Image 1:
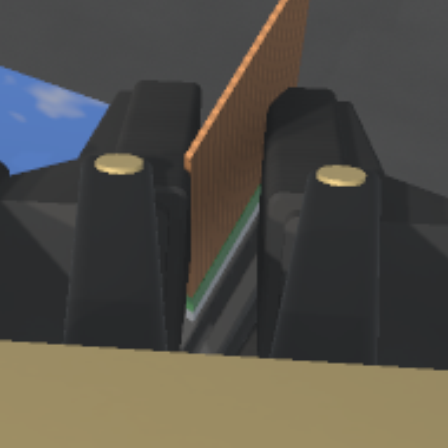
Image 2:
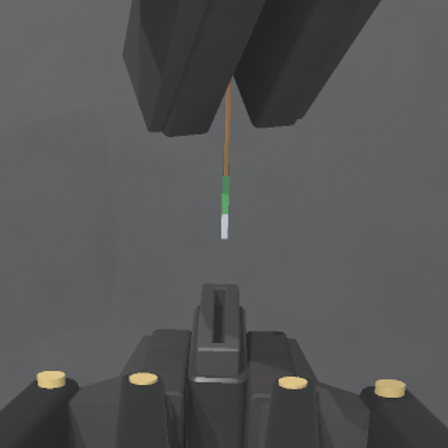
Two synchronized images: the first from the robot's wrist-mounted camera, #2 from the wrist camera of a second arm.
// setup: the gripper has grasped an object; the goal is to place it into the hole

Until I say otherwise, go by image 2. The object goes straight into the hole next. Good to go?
Yes. It's lined up and straight, so slide it straight in.

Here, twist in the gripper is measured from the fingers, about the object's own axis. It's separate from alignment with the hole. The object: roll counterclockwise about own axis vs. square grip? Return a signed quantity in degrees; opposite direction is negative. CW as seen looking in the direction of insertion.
-25.7
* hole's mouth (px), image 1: (231, 280)
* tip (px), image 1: (237, 239)
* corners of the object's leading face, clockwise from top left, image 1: (280, 159), (287, 163), (193, 321), (186, 317)
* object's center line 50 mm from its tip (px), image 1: (250, 71)
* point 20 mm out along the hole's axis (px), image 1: (235, 233)
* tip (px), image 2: (224, 216)
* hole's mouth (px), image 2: (219, 313)
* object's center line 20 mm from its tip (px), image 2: (228, 96)
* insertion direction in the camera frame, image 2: [0.02, 0.88, 0.48]
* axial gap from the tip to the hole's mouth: 18.2 mm
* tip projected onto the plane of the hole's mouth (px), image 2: (221, 313)
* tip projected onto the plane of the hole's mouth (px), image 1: (234, 282)
